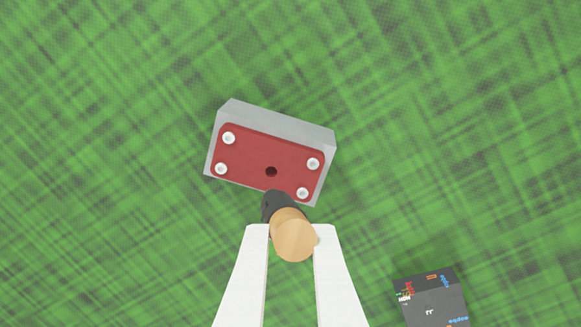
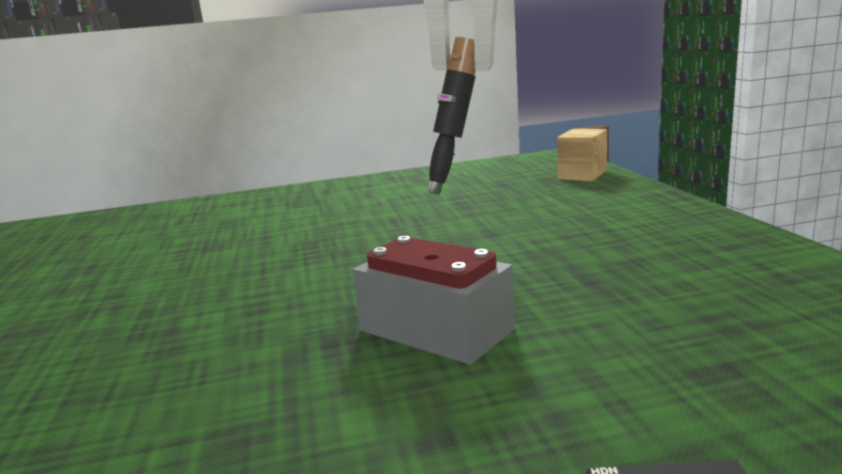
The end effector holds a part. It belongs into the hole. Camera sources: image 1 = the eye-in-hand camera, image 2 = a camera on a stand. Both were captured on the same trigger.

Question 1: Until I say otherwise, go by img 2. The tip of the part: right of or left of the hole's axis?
right
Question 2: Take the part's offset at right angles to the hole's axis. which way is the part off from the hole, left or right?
right
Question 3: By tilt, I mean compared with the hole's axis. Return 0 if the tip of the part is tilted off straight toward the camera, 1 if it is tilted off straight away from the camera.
0
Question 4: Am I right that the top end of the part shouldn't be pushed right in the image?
Yes
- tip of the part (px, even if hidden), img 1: (270, 194)
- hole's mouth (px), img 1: (271, 172)
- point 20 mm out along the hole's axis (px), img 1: (266, 189)
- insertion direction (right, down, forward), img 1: [0.06, -0.37, 0.93]
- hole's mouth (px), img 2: (431, 257)
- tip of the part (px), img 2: (434, 193)
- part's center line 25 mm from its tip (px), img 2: (447, 133)
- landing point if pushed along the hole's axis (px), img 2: (439, 256)
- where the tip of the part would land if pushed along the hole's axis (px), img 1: (276, 169)
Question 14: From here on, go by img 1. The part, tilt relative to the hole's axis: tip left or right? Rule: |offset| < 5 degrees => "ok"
left
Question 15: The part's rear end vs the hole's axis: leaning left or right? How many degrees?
8 degrees right
